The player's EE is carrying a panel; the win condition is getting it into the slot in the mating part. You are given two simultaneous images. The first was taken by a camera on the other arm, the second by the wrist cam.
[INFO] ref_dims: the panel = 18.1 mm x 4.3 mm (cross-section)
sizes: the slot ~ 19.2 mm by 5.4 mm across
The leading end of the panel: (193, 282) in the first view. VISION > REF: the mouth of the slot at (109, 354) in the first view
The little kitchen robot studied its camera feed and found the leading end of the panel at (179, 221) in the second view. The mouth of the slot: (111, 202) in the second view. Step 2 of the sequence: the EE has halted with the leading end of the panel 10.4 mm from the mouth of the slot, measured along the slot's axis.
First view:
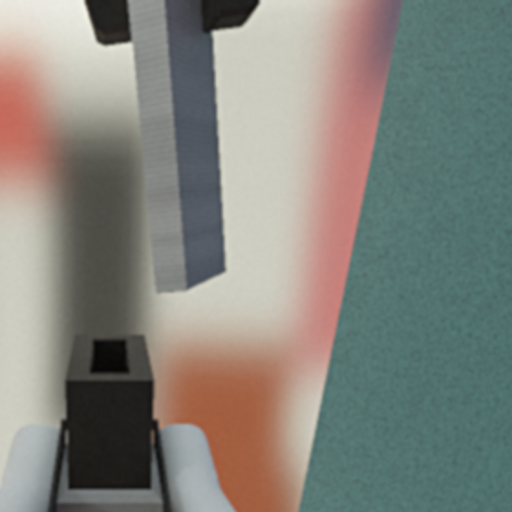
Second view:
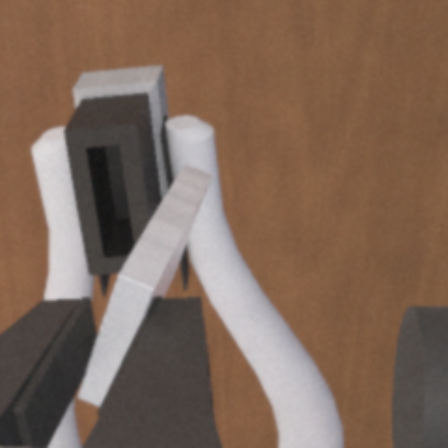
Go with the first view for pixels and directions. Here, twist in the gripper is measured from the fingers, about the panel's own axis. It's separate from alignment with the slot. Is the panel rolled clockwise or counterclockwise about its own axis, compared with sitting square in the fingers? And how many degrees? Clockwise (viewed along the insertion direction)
clockwise, 26 degrees

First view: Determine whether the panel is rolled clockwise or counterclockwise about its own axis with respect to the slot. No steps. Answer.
clockwise

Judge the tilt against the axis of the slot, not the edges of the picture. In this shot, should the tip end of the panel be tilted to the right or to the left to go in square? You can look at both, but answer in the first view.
It should be tilted to the left.

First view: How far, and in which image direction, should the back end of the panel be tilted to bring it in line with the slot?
7° to the right

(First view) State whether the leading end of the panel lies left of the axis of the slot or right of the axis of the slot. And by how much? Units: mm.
right, 12 mm

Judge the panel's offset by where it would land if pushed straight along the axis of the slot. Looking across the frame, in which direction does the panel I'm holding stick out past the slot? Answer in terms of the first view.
To the right.

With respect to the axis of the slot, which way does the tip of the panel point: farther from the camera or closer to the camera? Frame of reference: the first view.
closer
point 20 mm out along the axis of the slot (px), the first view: (109, 210)
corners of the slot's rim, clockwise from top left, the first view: (92, 339), (126, 339), (130, 373), (89, 373)
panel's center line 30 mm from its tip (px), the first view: (175, 38)
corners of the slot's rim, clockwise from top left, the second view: (85, 147), (119, 144), (136, 255), (103, 257)
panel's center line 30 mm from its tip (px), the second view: (128, 317)
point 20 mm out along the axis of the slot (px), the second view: (90, 261)
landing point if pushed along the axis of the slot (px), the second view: (184, 193)
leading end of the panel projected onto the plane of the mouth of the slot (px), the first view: (190, 353)

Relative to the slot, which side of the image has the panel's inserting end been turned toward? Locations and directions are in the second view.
Right

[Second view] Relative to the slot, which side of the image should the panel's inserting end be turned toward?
Left

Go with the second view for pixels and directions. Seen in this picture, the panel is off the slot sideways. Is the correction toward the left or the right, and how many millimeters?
Toward the left, 11 mm

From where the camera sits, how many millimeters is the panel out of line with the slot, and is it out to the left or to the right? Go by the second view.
11 mm, to the right

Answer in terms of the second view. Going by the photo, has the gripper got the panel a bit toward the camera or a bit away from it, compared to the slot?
A bit toward the camera, 5 mm.

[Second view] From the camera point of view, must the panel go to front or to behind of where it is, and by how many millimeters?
To behind, 5 mm
